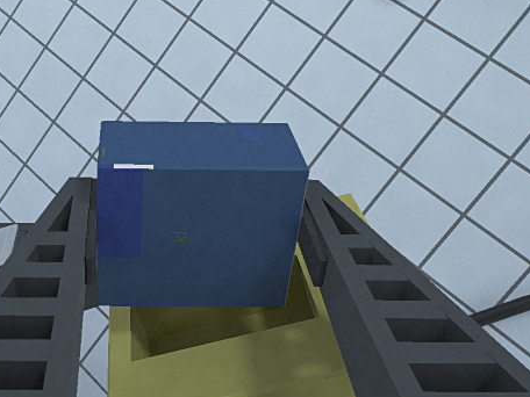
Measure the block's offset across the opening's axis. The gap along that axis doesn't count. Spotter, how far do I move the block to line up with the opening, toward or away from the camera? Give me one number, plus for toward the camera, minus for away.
+4 mm

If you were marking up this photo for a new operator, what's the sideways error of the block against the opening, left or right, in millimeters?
Left, 4 mm

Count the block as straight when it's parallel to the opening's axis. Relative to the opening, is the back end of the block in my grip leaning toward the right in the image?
Yes

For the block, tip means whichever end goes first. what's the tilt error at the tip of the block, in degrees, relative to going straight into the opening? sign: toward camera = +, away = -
-3°

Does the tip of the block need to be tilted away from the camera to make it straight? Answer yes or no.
no
